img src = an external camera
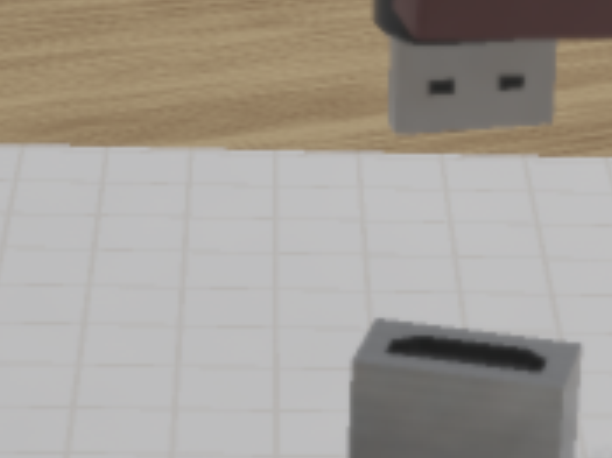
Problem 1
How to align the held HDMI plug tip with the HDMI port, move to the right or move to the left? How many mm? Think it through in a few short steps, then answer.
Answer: Tip at [467, 120], HDMI port at [468, 352]
Gap along the axis ≈ 24.0 mm
Pushed straight in, it lands at [455, 373]
Its miss has a component of 11.8 px to the left
Scale that way ≈ 11.2 px/mm
Offset = 11.8 / 11.2 = 1.1 mm
Answer: Right, 1.1 mm

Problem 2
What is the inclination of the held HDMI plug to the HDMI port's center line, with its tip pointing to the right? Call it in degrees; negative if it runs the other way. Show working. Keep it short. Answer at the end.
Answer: Tip at [467, 120]
10 mm back along its center line: [472, 12]
If it were straight, that would be at [473, 10]
The difference has a component of 1.0 px to the left
At about 11.76 px/mm, that's 1.0 / 11.76 = 0.1 mm
Its upper end leans asin(0.1 / 10) = 1° that way, so its tip points to the right
Answer: 1

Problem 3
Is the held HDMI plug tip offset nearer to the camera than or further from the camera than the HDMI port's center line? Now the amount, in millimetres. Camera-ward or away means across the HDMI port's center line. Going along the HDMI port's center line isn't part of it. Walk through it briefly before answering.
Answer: Tip at [467, 120], HDMI port at [468, 352]
Gap along the axis ≈ 24.0 mm
Pushed straight in, it lands at [455, 373]
Its miss has a component of 21.9 px nearer to the camera
Scale that way ≈ 4.72 px/mm
Offset = 21.9 / 4.72 = 4.6 mm
Answer: Nearer, 4.6 mm

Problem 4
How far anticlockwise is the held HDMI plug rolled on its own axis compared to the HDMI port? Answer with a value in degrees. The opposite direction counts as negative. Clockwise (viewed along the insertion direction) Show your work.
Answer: Across its tip, its midline runs from [388, 126] to [545, 115]
Matched to the HDMI port, that would run from [388, 111] to [547, 129]
So it's rolled about 26° anticlockwise
Answer: 26

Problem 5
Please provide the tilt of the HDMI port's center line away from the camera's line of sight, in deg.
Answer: 65°

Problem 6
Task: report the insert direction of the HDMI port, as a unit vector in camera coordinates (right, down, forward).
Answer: [-0.05, 0.94, 0.33]
